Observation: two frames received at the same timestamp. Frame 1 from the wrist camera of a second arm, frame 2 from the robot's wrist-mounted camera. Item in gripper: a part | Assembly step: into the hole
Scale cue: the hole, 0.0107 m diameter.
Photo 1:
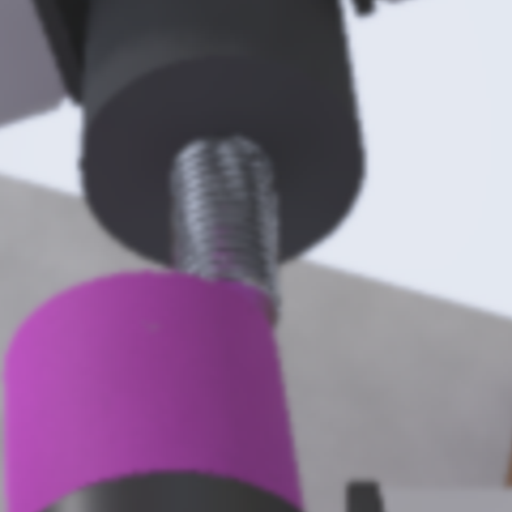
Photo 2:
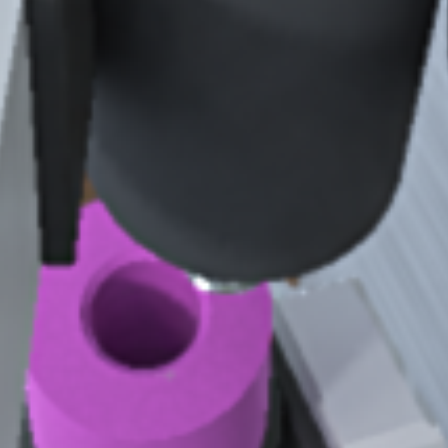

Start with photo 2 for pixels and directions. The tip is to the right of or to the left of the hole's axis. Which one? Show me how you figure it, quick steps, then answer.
Tip at (226, 247), hole at (145, 309)
Gap along the axis ≈ 6.2 mm
Pushed straight in, it lands at (225, 278)
Its miss has a component of 80.5 px right
Scale that way ≈ 10.47 px/mm
Offset = 80.5 / 10.47 = 7.7 mm
Answer: right
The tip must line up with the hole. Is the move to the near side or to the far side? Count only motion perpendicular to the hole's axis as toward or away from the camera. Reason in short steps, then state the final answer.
Photo 2: tip at (226, 247), hole at (145, 309)
Photo 1: tip at (227, 317), hole at (141, 368)
Let g be the gap along the axis, d the offset away from photo 2's camera, and s the offset to the right in photo 2
s ≈ 7.7 mm
In photo 2 it looks 4.9 mm out along the axis: 0.42 g + 0.91 d - 0.04 s = 4.9
In photo 1 it looks 3.9 mm out along the axis: 0.74 g - 0.66 d + 0.16 s = 3.9
Solving: g = 6.2 mm, d = 2.9 mm
Answer: near side
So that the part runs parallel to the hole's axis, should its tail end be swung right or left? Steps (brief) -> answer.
Tip at (226, 247)
30 mm back along its center line: (252, 66)
If it were straight, that would be at (229, 78)
The difference has a component of 23.3 px right
At about 11.93 px/mm, that's 23.3 / 11.93 = 2.0 mm
Its tail end leans asin(2.0 / 30) = 4° that way, so its tip points left
Answer: left
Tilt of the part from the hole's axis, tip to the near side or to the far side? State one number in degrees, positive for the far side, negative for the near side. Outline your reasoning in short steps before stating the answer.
Tip at (226, 247)
30 mm back along its center line: (252, 66)
If it were straight, that would be at (229, 78)
The difference has a component of 12.6 px to the far side
At about 10.62 px/mm, that's 12.6 / 10.62 = 1.2 mm
Its tail end leans asin(1.2 / 30) = 2° that way, so its tip points to the near side
Answer: -2
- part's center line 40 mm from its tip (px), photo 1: (217, 50)
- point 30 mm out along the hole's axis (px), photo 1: (121, 145)
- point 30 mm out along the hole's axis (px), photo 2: (139, 150)
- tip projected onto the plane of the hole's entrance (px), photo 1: (235, 368)
